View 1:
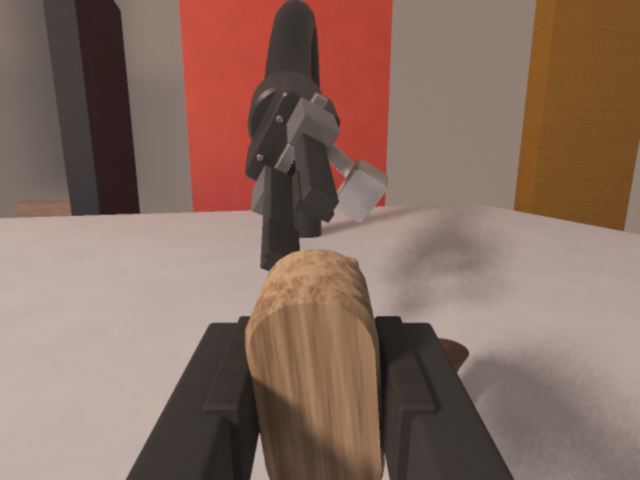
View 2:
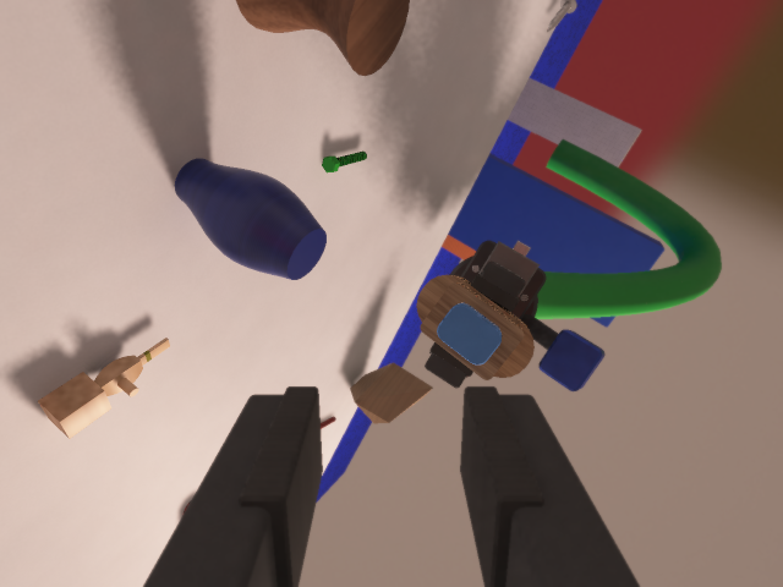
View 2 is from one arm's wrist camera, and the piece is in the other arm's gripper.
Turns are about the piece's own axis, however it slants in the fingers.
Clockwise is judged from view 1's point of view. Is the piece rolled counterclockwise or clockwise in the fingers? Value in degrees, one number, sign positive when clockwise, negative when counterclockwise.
-5.1
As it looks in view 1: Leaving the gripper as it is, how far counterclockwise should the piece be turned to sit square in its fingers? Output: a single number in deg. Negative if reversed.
-5.1
